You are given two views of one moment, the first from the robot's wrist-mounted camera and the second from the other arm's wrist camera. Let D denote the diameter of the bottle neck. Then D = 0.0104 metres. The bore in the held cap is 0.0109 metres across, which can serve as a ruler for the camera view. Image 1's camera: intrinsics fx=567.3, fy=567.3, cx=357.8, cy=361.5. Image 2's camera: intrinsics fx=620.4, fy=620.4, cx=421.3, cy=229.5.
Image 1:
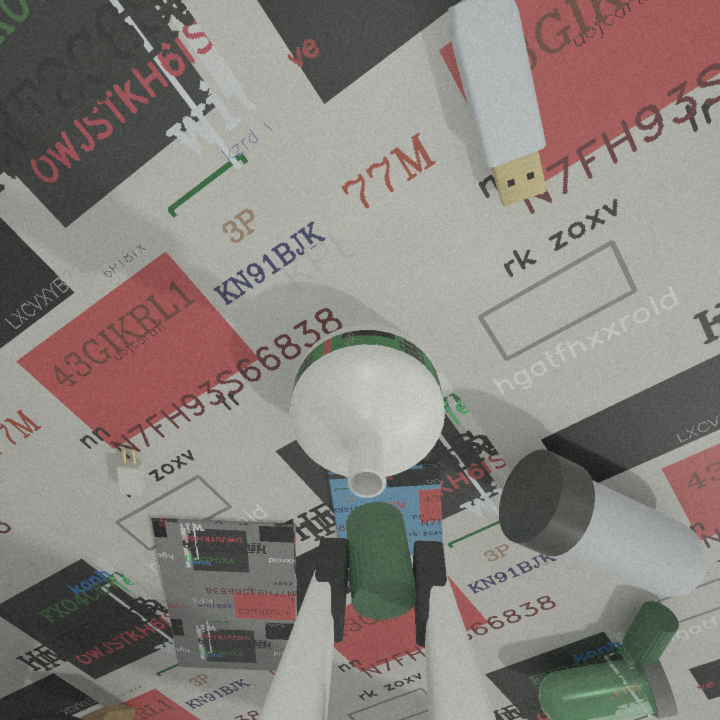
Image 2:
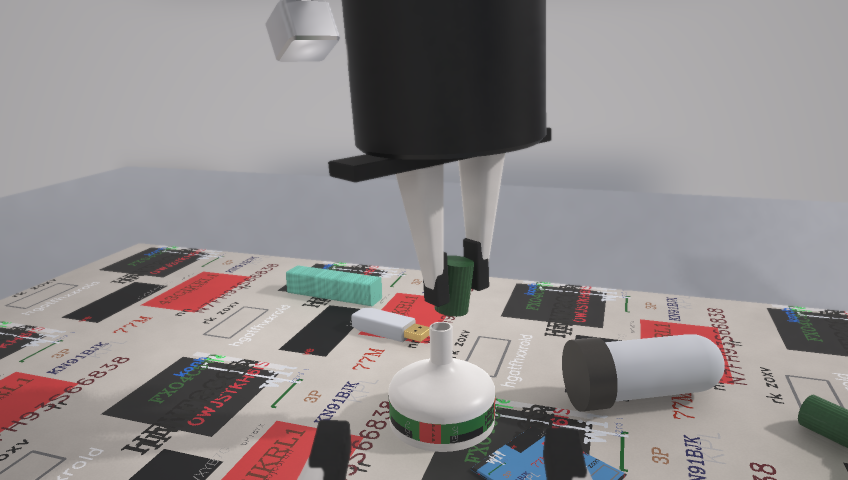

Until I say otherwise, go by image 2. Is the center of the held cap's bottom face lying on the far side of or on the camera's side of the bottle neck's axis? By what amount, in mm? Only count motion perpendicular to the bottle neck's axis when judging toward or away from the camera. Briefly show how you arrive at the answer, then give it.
Image 2: leading end at (451, 309), bottle neck at (441, 326)
Image 1: leading end at (374, 521), bottle neck at (366, 483)
Let g be the gap along the axis, d the offset away from image 2's camera, and s the offset to the right in image 2
s ≈ 4.6 mm
In image 2 it looks 7.4 mm out along the axis: 0.9 g + 0.43 d = 7.4
In image 1 it looks 9.7 mm out along the axis: 0.67 g - 0.57 d + 0.48 s = 9.7
Solving: g = 9.3 mm, d = -2.2 mm
Final answer: Camera's side, 2.2 mm
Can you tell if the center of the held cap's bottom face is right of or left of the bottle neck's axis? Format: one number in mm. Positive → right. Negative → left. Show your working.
Leading end at (451, 309), bottle neck at (441, 326)
Gap along the axis ≈ 9.3 mm
Pushed straight on, it lands at (451, 328)
Its miss has a component of 10.2 px right
Scale that way ≈ 2.23 px/mm
Offset = 10.2 / 2.23 = 4.6 mm
Final answer: 4.6
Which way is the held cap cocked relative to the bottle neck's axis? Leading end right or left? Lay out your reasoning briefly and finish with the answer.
Leading end at (451, 309)
20 mm back along its center line: (456, 267)
If it were straight, that would be at (450, 267)
The difference has a component of 5.1 px right
At about 2.31 px/mm, that's 5.1 / 2.31 = 2.2 mm
Its rear end leans asin(2.2 / 20) = 6° that way, so its leading end points left
Final answer: Left
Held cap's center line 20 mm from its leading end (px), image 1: (383, 589)
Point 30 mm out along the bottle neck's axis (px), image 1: (366, 574)
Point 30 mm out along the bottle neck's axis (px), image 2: (440, 263)
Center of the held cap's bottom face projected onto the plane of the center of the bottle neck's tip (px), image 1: (374, 496)
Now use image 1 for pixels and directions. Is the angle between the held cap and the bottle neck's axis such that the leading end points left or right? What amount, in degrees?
Left, 5 degrees
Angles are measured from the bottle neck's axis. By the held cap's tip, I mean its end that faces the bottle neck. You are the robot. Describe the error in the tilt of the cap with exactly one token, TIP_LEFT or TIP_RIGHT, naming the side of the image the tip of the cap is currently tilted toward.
TIP_LEFT
